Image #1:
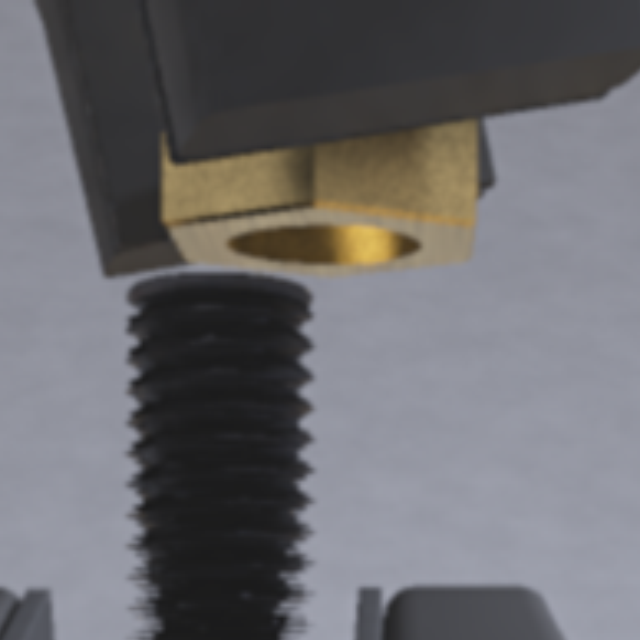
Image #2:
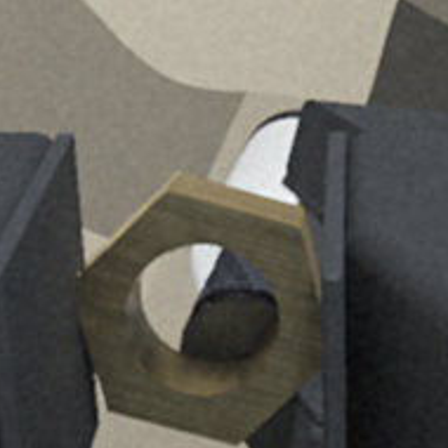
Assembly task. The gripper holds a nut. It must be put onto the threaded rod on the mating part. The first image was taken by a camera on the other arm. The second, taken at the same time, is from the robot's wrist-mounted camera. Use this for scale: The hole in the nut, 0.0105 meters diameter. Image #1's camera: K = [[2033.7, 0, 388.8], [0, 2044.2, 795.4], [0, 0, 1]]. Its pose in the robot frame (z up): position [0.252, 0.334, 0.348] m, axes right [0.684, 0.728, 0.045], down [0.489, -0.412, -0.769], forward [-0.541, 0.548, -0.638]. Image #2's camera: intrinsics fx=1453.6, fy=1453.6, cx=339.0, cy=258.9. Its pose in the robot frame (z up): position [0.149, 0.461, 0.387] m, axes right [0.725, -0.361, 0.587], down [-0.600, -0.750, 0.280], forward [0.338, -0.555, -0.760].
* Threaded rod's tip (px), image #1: (219, 290)
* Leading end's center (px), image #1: (324, 245)
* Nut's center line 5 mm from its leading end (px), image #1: (324, 149)
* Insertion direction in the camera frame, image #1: [0.00, 1.00, 0.04]
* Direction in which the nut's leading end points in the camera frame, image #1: [0.00, 1.00, 0.06]
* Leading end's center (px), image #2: (212, 291)
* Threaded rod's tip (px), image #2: (240, 358)
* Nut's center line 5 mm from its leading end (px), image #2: (206, 308)
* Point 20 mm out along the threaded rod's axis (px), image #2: (215, 446)
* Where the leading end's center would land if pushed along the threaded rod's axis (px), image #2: (216, 282)
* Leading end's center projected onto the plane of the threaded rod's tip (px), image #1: (324, 302)
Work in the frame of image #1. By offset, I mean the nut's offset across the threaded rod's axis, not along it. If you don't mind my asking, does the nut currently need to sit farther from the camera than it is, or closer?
closer
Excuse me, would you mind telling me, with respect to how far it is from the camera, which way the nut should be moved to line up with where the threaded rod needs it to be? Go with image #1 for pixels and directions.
Nearer the camera
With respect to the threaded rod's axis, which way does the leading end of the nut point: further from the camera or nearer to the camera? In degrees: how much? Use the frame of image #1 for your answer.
Further, 1 degree
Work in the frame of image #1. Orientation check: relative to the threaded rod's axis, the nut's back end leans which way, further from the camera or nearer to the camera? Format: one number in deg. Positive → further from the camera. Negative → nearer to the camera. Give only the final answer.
-1
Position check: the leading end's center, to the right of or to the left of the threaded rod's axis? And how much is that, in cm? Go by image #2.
Left, 0.37 cm
